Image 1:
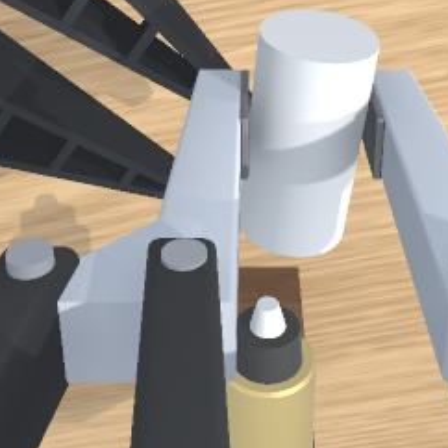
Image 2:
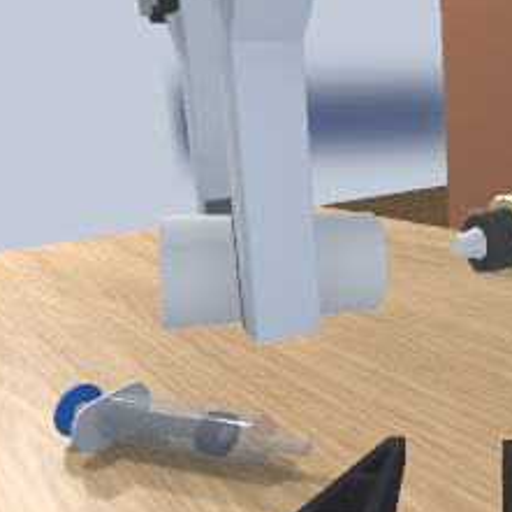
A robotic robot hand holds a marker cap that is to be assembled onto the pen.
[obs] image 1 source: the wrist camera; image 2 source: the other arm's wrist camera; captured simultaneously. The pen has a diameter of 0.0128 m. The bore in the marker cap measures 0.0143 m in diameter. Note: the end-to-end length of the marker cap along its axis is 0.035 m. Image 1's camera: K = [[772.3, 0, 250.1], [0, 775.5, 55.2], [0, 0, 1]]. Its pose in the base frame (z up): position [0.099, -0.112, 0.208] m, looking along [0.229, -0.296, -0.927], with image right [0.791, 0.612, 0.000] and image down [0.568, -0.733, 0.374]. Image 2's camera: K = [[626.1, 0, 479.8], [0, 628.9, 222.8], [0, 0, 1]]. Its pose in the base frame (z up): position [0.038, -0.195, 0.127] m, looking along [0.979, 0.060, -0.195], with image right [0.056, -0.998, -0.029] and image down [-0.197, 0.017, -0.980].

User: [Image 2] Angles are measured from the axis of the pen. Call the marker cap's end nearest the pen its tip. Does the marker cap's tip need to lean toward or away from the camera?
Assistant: It needs to lean away from the camera.
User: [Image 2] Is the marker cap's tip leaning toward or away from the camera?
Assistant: It's leaning toward the camera.
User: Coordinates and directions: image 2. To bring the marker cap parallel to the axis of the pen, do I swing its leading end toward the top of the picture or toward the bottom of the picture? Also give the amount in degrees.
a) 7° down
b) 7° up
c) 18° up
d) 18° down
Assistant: b
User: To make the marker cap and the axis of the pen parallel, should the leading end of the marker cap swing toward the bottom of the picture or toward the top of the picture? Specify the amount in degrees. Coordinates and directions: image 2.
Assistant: Up, 7°
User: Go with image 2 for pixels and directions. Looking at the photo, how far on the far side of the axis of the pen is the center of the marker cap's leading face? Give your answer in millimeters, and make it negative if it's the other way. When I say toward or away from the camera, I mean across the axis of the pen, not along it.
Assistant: +4
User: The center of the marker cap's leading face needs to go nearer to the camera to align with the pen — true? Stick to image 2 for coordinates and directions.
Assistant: Yes
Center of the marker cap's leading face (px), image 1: [290, 221]
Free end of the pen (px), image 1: [267, 303]
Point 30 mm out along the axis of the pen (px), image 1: [269, 153]
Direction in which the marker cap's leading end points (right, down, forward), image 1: [-0.10, 0.88, 0.46]
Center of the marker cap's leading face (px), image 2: [371, 260]
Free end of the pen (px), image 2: [457, 247]
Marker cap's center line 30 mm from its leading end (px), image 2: [195, 270]
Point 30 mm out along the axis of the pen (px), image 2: [308, 274]
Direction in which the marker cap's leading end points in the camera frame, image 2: [0.87, -0.03, 0.48]
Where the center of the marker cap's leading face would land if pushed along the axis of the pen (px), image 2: [447, 246]
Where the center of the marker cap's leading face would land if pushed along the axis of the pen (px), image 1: [288, 301]
